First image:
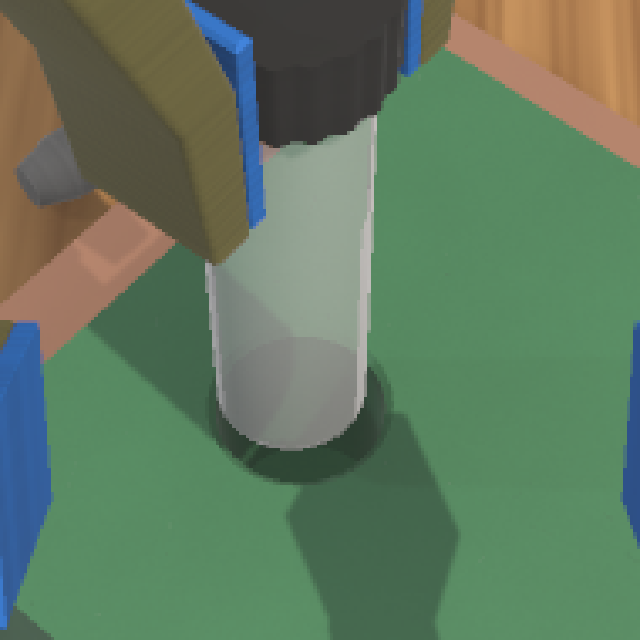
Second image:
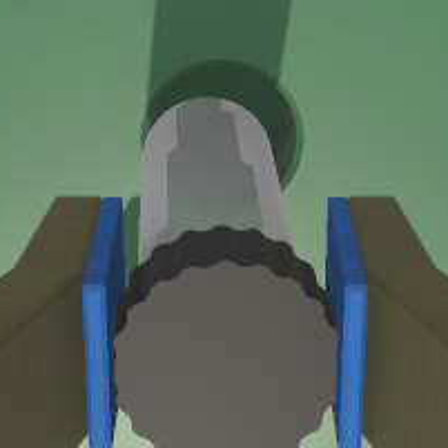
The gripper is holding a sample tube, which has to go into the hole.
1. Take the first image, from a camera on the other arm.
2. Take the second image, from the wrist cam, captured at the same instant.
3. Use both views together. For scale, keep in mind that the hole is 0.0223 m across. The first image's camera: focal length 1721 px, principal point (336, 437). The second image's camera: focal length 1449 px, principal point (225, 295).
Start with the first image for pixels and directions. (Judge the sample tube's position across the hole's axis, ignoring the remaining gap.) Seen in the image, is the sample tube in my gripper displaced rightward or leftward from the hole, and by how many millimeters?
Leftward, 1.0 mm
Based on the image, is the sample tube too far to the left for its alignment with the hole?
Yes
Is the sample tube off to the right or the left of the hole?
It's off to the left.
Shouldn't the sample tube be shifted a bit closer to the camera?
No
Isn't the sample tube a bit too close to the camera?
Yes
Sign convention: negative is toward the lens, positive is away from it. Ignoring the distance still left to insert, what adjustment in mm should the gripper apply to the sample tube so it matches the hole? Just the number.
2.0
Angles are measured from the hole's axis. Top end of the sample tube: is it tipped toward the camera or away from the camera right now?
away
